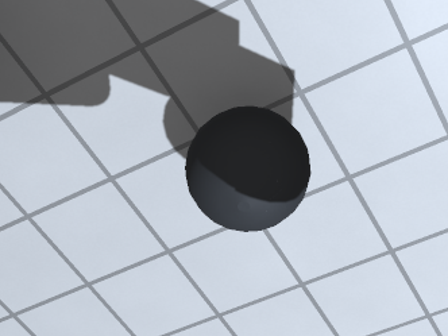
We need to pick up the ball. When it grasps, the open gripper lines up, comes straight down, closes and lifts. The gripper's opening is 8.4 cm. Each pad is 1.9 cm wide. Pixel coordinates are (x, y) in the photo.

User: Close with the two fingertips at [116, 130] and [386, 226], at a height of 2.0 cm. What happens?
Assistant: It's held firmly, and lifts cleanly.
